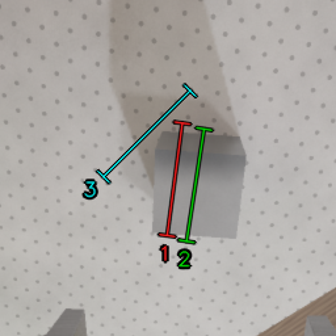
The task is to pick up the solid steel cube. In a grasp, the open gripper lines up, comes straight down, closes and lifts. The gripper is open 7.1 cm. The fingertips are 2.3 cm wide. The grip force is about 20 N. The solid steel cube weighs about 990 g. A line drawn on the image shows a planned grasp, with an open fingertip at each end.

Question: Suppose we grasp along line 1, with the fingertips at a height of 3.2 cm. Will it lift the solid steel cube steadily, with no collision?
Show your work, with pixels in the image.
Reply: Open fingertips: [167, 235] and [182, 123]
Way in: clear.
The fingers overlap it by 1.8 cm from their tips.
Width at the pads: 5.1 cm
Once gripped, the pads press on it head-on.
Weight: about 990 g
Center of mass: [197, 182], 1.6 cm horizontally from the middle of where it's gripped
The pads can hold that.
Answer: Yes
